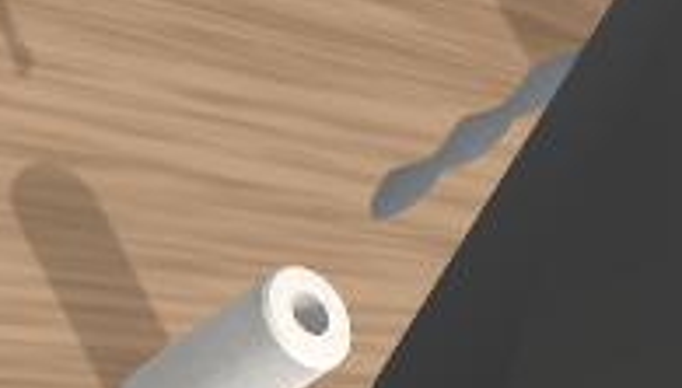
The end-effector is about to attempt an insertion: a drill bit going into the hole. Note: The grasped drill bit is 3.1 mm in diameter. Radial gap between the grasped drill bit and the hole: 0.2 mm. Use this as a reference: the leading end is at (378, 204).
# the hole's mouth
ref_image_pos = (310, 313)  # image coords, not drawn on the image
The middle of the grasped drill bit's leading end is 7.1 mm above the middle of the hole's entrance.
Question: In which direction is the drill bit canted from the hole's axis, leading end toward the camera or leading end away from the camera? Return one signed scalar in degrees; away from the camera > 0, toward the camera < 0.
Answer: 2
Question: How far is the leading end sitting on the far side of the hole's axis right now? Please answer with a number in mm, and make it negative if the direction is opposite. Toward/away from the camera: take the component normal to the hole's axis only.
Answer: 4.7
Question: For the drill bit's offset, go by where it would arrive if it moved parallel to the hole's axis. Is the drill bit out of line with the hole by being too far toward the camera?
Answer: No
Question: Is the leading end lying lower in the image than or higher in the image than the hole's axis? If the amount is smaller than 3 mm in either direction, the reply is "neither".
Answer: Higher
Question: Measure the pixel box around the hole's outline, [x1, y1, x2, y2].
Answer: [291, 292, 328, 335]
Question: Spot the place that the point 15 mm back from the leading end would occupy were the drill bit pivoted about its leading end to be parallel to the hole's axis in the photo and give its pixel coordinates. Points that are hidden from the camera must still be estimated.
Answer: (519, 102)
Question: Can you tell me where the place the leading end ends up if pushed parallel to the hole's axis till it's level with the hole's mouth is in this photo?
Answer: (315, 250)
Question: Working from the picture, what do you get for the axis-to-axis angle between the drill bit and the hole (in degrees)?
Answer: 2
